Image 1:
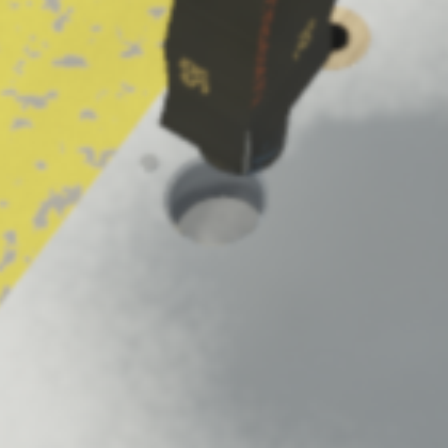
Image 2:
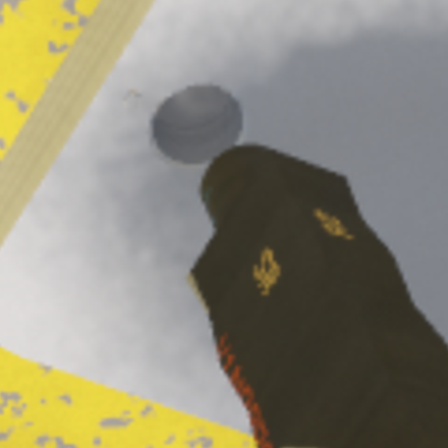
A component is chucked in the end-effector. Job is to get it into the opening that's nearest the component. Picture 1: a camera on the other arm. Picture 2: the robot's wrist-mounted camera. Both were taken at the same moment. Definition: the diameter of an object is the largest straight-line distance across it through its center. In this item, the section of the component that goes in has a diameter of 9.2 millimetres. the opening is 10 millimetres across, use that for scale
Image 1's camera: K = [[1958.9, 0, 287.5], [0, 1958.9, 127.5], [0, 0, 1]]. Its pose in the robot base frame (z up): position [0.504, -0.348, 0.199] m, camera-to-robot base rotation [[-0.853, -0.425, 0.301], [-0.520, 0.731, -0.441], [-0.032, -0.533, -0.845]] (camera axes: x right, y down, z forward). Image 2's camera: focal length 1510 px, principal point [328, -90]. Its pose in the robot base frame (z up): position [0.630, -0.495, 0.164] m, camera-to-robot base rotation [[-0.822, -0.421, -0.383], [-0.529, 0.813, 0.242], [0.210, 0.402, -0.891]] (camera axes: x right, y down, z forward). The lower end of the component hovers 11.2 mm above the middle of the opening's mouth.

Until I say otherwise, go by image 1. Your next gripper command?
Swing the component's back end 7° to the left, pivoting on its tip. Shift the component 3.1 mm to the left. Then slide it straight in.
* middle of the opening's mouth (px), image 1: [216, 198]
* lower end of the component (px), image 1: [239, 137]
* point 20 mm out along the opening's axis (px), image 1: [202, 92]
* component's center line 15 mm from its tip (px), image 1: [250, 52]
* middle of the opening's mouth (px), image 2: [198, 128]
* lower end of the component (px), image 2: [242, 180]
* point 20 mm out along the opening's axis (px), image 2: [226, 237]
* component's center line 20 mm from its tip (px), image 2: [302, 299]
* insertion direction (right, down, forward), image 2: [-0.21, -0.40, 0.89]
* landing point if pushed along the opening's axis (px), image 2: [226, 123]
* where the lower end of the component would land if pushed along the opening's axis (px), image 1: [245, 194]
